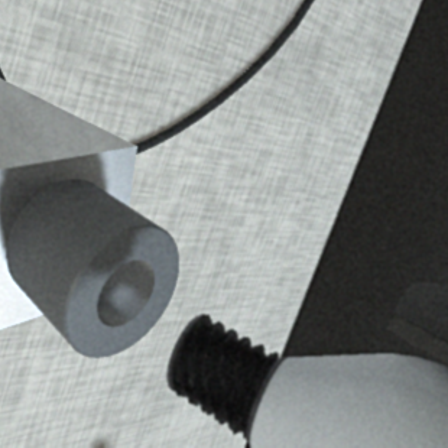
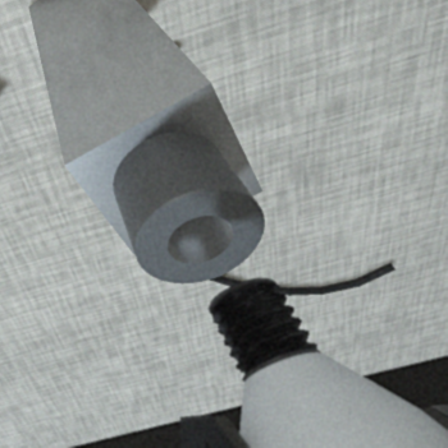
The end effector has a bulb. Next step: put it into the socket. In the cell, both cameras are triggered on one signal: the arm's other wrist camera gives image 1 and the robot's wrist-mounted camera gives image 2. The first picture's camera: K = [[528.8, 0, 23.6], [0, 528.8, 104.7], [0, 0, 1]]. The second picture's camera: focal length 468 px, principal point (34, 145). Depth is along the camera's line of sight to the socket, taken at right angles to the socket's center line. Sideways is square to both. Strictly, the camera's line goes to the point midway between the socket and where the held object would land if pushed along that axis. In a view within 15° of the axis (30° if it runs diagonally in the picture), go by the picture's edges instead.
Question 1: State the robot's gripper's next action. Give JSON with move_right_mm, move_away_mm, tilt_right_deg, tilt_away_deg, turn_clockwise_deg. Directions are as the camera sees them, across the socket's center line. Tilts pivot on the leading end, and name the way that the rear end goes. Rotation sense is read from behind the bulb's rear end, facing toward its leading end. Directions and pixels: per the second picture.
{"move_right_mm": -1.7, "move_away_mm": 2.9, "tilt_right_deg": -1, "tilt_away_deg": -14, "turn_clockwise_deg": 0}
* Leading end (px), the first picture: (187, 350)
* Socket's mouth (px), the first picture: (126, 293)
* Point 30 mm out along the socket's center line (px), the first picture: (285, 429)
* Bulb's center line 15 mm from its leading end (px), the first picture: (296, 417)
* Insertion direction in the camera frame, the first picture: [-0.50, -0.27, 0.82]
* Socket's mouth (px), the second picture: (200, 240)
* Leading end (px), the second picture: (241, 295)
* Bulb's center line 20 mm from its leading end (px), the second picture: (318, 432)
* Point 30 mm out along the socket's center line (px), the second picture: (279, 392)
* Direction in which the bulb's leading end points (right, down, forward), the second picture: [-0.21, -0.69, 0.69]
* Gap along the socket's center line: 15.9 mm
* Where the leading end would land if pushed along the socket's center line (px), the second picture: (203, 227)
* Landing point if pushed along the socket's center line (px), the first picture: (115, 288)
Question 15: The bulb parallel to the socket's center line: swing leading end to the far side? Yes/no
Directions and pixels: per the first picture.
Yes
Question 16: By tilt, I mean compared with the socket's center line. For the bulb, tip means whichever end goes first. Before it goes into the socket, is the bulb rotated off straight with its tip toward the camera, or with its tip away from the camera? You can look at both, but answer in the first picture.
It's rotated with its tip toward the camera.
